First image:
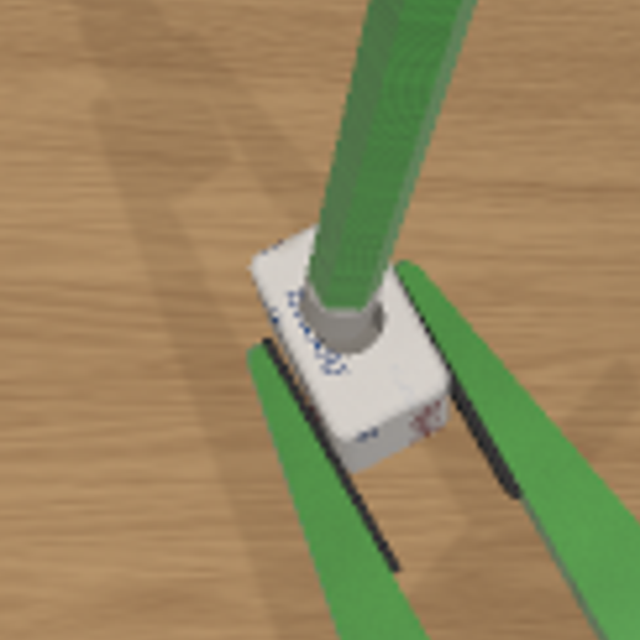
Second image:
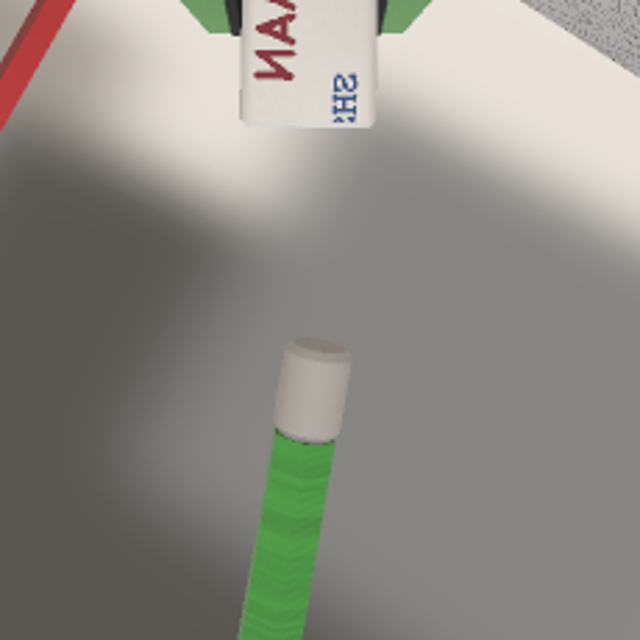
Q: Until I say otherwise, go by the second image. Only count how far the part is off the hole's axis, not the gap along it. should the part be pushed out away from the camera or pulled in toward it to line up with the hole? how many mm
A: pushed out away from the camera, 5.2 mm
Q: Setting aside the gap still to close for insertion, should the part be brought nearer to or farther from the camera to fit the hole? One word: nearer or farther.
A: farther
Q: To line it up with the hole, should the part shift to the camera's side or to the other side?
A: the other side
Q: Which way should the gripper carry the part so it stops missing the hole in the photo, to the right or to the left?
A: It should carry it to the left.
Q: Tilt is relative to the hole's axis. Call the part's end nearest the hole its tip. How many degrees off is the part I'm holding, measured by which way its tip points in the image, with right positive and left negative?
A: 9°
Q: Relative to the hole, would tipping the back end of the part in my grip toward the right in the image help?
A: Yes
